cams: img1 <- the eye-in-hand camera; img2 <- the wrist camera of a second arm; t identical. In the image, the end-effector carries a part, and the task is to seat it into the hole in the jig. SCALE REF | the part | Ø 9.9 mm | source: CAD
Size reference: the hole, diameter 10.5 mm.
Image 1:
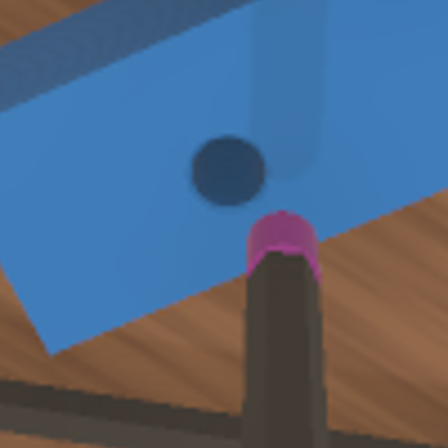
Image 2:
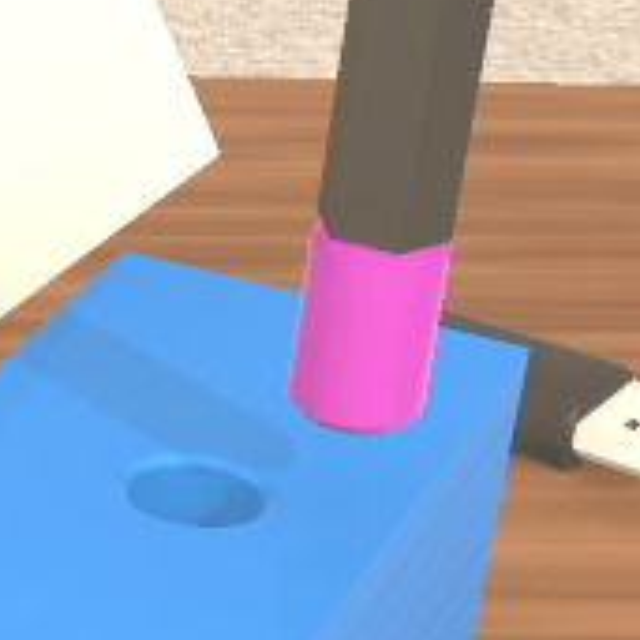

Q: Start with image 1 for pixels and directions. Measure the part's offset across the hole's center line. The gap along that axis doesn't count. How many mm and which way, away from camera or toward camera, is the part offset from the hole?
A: 7.2 mm away from the camera.
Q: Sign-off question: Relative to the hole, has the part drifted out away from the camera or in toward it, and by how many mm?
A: Out away from the camera, 7.2 mm
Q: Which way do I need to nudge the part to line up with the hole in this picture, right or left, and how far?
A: Left, 7.7 mm
